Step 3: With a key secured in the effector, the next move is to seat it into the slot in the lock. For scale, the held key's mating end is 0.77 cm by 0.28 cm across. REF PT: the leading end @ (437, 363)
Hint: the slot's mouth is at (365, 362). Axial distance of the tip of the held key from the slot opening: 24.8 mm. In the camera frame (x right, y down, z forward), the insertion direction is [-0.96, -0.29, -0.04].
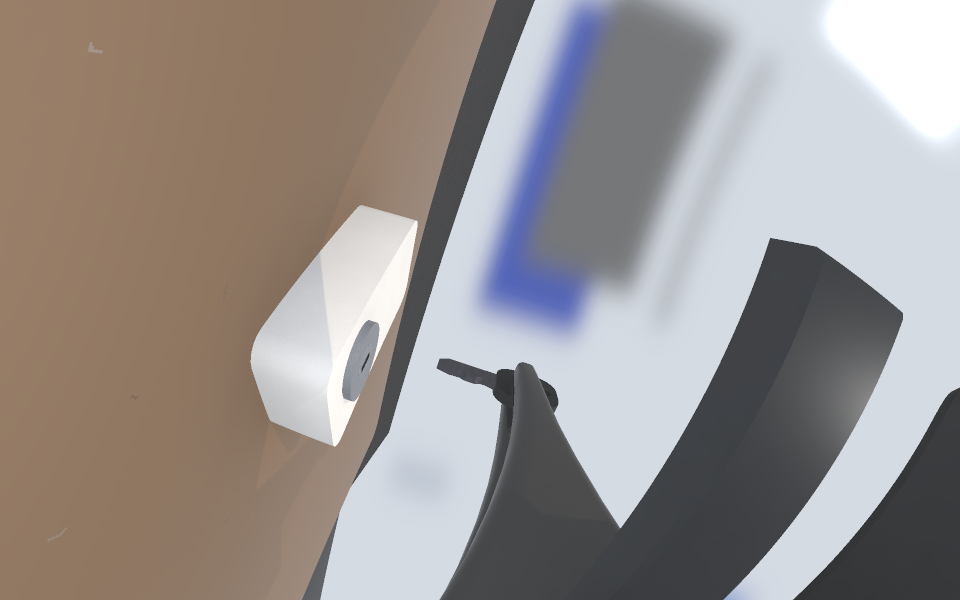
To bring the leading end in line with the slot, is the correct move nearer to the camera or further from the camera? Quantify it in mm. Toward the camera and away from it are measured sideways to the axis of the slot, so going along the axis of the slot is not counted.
7.6 mm further
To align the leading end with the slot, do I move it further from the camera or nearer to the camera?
Further
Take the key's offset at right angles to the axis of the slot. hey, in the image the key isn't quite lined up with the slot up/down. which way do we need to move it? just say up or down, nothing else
down
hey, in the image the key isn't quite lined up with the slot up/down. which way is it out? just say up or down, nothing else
up
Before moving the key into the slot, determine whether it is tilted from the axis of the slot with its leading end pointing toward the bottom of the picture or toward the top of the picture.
Up
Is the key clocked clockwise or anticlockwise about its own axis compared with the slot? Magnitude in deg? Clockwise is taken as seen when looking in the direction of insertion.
27° clockwise
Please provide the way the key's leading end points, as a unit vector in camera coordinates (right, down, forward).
[-0.95, -0.32, -0.02]
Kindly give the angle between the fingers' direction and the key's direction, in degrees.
90
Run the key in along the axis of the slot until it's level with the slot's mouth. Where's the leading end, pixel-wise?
(367, 341)
